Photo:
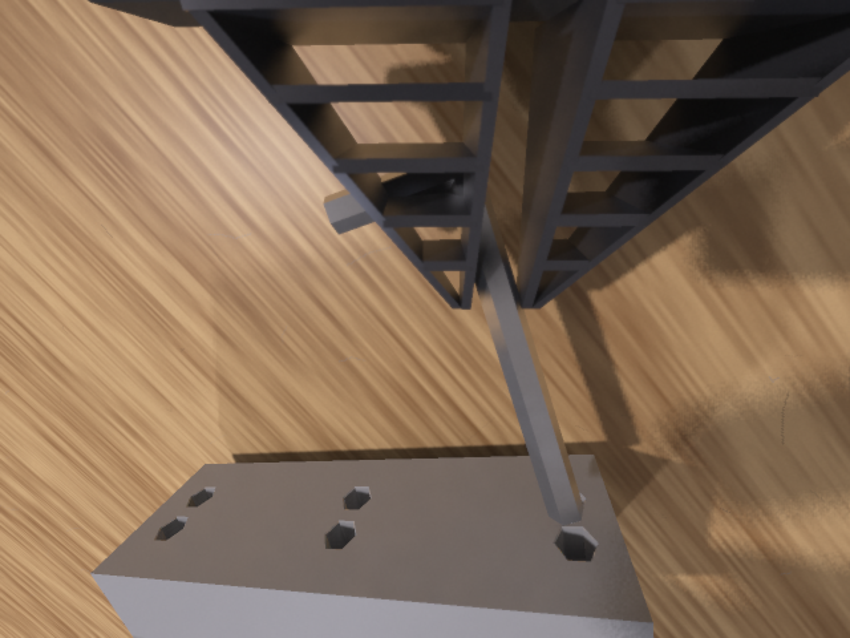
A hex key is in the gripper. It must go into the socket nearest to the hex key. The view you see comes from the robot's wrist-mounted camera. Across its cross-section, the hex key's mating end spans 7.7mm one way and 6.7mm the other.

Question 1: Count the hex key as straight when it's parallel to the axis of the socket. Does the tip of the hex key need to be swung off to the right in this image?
No.

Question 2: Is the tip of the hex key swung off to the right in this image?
Yes.

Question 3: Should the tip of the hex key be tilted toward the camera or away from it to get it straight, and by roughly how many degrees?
Away from the camera, 7.0°

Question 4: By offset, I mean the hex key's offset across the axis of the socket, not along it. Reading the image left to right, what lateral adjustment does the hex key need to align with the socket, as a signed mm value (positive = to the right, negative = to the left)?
+1.2 mm

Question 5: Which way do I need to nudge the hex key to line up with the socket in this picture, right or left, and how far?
Right, 1.2 mm

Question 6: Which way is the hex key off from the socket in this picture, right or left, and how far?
Left, 1.2 mm

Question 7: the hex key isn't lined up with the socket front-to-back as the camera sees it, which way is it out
back, away from the camera

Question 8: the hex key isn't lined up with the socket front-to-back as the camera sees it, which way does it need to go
forward, toward the camera

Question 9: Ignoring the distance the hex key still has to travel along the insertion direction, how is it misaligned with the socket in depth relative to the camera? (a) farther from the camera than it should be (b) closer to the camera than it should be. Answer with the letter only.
a

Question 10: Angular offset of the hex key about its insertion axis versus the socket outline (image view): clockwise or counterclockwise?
counterclockwise

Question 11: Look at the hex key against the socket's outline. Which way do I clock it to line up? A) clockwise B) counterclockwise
A

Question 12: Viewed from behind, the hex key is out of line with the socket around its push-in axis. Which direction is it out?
Counterclockwise
